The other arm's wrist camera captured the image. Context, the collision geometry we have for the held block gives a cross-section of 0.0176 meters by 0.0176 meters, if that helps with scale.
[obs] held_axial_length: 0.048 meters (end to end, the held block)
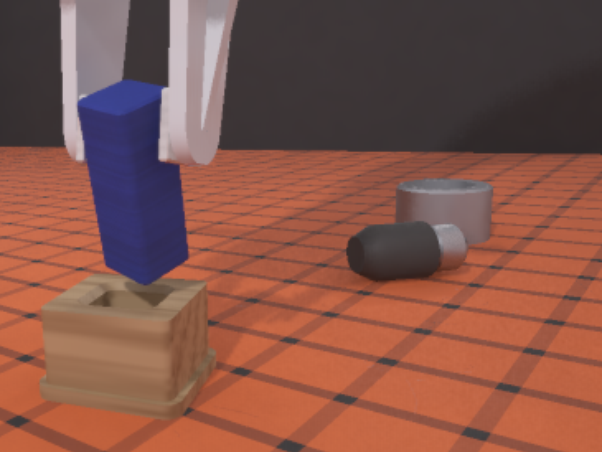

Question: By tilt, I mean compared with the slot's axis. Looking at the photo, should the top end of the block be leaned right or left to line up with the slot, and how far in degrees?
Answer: Right, 5°

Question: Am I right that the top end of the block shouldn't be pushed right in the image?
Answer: No

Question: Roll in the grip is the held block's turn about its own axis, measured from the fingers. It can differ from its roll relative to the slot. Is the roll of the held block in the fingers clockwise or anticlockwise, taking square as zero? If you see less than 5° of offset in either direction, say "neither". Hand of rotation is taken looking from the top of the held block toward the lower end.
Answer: Clockwise

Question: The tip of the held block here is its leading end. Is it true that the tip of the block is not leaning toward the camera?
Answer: Yes

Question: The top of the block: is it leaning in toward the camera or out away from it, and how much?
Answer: In toward the camera, 18 degrees

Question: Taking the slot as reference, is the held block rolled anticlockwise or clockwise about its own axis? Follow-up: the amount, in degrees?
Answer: 27° clockwise

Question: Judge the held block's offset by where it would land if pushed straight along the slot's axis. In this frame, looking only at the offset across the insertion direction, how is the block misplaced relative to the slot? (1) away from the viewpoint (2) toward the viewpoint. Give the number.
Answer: 1

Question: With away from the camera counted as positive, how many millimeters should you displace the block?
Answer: -3 mm
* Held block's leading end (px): (146, 262)
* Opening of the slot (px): (126, 294)
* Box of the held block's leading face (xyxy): [105, 240, 189, 286]
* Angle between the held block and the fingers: 31°

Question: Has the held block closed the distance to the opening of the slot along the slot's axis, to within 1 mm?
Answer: No
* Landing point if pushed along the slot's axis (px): (148, 290)
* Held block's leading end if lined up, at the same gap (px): (125, 266)
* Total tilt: 19°
